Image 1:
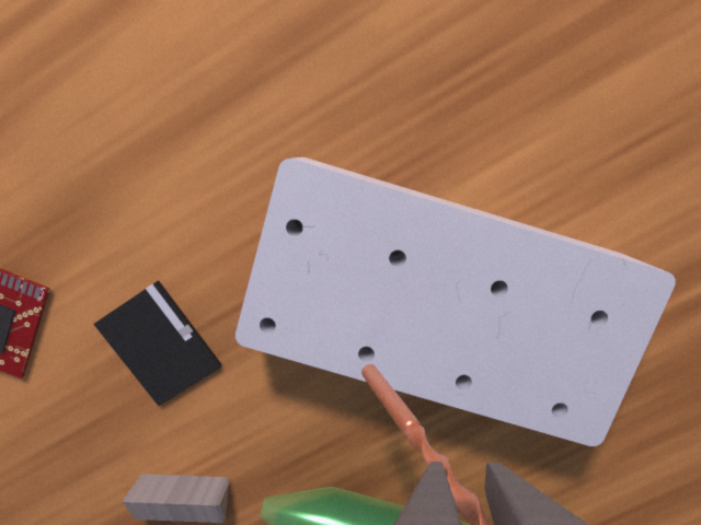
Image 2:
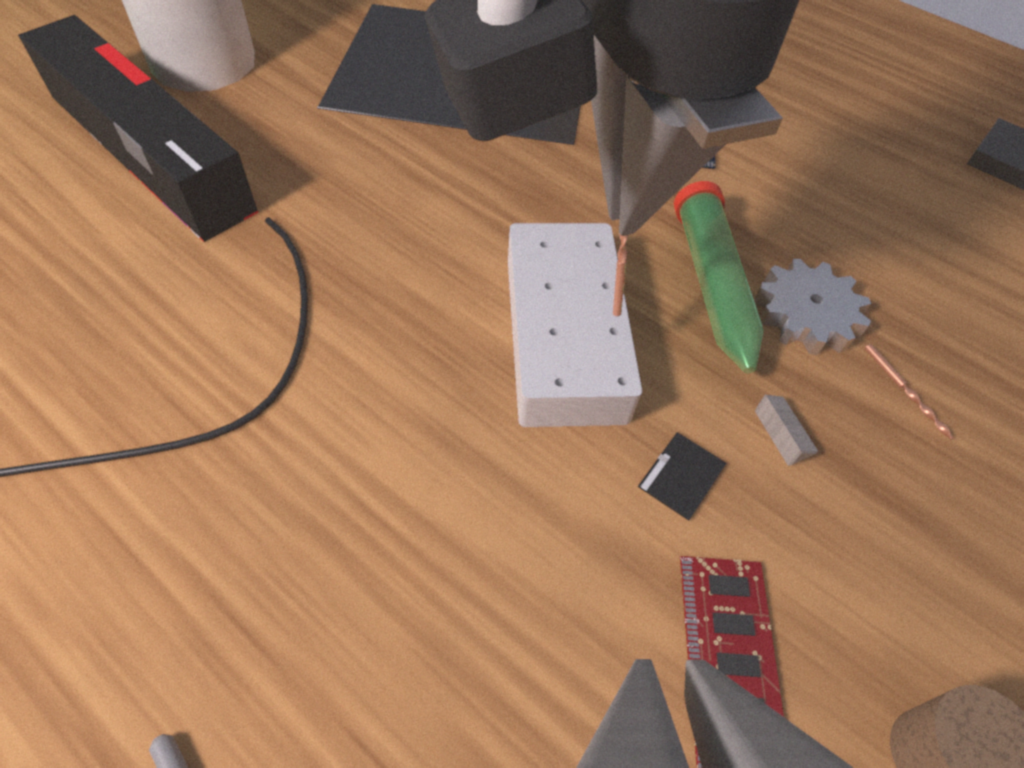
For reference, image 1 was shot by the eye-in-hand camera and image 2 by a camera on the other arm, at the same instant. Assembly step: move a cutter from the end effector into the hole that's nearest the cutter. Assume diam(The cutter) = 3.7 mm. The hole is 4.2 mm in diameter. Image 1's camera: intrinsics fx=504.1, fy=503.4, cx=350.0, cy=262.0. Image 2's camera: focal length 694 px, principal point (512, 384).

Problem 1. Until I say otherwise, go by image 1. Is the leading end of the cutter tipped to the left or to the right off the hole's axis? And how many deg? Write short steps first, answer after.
Leading end at (368, 370)
30 mm back along its center line: (425, 446)
If it were straight, that would be at (369, 444)
The difference has a component of 56.4 px to the right
At about 5.7 px/mm, that's 56.4 / 5.7 = 9.9 mm
Its tail end leans asin(9.9 / 30) = 19° that way, so its leading end points to the left
Answer: Left, 19°

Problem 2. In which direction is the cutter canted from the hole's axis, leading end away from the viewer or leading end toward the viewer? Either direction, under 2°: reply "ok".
Toward

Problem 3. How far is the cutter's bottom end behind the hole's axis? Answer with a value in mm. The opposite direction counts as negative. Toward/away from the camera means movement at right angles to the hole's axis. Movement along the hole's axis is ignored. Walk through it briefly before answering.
Image 1: leading end at (368, 370), hole at (366, 354)
Image 2: leading end at (617, 314), hole at (614, 331)
Let g be the gap along the axis, d the offset away from image 1's camera, and s the offset to the right in image 1
s ≈ 0.5 mm
In image 1 it looks 3.8 mm out along the axis: 0.39 g + 0.92 d = 3.8
In image 2 it looks 7.0 mm out along the axis: 0.64 g + 0.46 d + 0.61 s = 7.0
Solving: g = 10.8 mm, d = -0.4 mm
Answer: -0.4
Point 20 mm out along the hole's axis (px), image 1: (366, 390)
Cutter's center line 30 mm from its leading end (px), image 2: (622, 248)
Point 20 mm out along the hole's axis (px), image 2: (622, 300)
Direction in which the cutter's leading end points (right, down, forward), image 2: [0.02, 0.80, 0.60]
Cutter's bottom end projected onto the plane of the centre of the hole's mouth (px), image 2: (612, 330)
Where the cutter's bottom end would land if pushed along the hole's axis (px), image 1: (368, 352)
